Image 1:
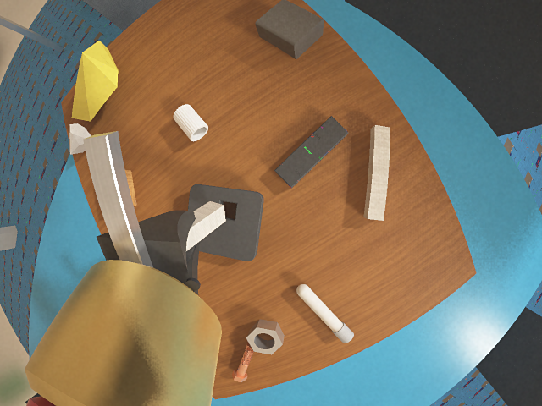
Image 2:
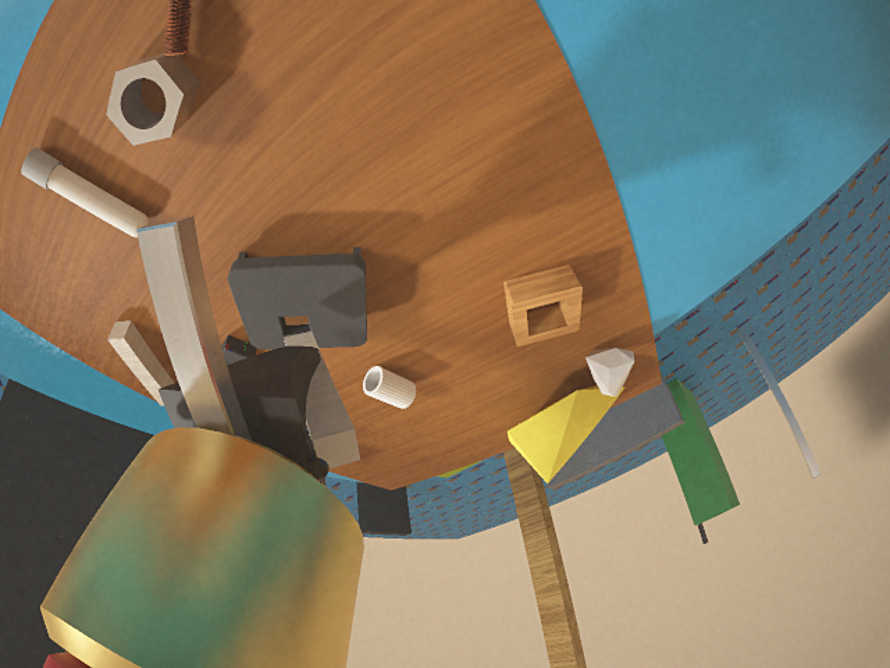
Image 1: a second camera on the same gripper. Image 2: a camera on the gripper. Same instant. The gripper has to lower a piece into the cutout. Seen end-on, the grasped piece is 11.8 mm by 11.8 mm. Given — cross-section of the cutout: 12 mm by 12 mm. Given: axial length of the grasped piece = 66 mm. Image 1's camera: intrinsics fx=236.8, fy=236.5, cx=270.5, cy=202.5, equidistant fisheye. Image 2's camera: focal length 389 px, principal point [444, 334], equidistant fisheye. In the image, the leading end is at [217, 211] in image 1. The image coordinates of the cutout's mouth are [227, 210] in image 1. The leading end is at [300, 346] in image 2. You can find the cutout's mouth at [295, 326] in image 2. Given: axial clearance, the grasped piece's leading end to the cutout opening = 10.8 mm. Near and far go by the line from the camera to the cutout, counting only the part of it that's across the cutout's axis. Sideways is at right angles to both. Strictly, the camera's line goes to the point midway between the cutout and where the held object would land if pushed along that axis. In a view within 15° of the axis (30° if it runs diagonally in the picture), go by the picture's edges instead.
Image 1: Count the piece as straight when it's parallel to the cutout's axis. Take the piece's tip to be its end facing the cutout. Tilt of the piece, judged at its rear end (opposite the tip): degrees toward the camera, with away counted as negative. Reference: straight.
-25°
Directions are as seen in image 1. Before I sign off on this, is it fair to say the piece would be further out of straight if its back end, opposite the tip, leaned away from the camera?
Yes
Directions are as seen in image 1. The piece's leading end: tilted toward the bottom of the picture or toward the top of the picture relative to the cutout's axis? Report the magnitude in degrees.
Up, 16 degrees
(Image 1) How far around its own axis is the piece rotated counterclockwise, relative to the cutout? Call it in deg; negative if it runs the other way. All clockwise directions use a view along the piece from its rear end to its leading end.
0
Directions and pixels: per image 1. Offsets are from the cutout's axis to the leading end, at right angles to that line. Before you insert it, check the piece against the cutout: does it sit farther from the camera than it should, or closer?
Farther
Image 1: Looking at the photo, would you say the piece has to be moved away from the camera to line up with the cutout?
No
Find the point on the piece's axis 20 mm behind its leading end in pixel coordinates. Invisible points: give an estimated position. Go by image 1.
[197, 225]
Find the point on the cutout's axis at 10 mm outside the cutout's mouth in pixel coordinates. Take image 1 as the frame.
[222, 212]
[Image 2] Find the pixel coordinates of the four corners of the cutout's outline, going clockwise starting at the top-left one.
[279, 317], [307, 316], [310, 335], [284, 336]
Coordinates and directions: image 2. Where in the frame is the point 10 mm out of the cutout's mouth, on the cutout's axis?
[293, 345]
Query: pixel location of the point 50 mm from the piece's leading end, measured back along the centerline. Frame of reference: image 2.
[324, 417]
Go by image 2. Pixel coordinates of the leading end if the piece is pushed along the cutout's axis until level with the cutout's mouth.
[302, 326]
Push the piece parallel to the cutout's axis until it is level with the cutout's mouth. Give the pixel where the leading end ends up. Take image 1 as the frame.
[223, 209]
